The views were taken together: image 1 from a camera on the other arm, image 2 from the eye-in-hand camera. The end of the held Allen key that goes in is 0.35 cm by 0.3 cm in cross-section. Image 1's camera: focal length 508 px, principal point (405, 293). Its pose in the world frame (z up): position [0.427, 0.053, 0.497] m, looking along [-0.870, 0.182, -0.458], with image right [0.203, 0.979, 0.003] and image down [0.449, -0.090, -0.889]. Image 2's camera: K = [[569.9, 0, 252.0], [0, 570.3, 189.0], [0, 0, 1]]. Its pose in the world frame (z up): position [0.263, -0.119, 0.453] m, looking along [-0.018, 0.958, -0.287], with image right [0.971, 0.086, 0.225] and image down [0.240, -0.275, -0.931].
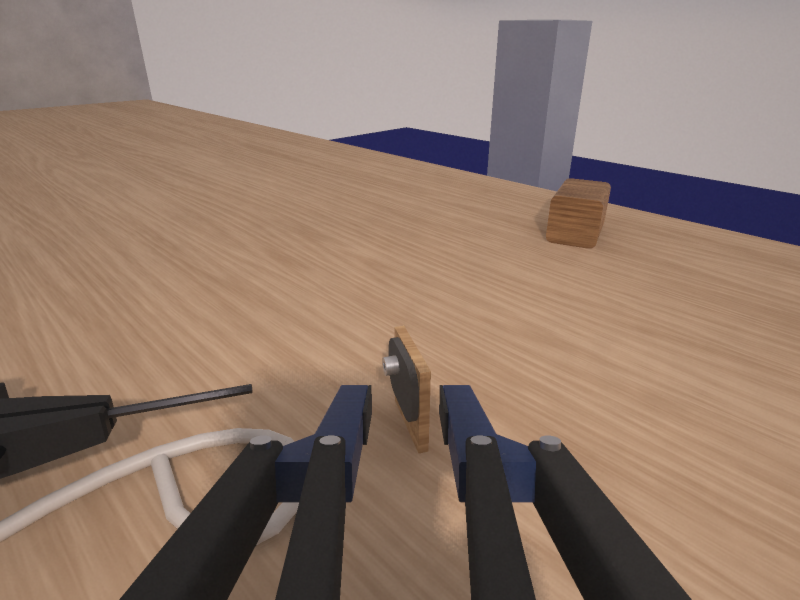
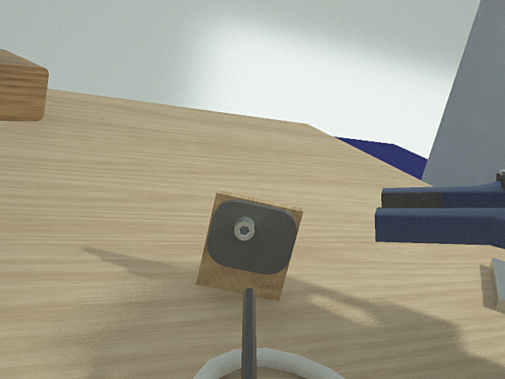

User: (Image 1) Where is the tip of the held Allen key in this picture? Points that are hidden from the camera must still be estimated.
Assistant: (252, 388)
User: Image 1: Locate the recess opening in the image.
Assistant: (384, 366)
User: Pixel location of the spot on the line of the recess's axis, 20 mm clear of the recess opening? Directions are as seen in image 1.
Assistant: (335, 375)
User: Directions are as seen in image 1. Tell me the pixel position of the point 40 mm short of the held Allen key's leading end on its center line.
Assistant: (134, 408)
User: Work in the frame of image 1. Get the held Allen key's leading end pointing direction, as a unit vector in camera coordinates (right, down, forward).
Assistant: [0.96, -0.13, 0.26]
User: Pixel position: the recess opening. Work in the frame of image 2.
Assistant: (244, 231)
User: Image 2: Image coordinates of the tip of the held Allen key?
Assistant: (249, 292)
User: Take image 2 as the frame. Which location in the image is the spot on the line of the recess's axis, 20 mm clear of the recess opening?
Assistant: (243, 252)
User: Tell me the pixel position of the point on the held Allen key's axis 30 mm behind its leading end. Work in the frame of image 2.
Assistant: (249, 352)
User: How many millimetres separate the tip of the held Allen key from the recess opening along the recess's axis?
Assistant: 51 mm
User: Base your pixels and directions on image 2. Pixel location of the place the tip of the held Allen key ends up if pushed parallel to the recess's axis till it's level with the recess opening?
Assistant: (249, 227)
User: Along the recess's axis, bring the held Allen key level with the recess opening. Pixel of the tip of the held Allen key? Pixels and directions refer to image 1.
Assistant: (385, 365)
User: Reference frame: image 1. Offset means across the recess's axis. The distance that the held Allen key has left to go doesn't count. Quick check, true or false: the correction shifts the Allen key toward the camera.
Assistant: False
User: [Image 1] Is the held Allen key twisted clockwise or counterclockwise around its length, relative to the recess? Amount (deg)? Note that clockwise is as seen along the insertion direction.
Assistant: counterclockwise, 13 degrees
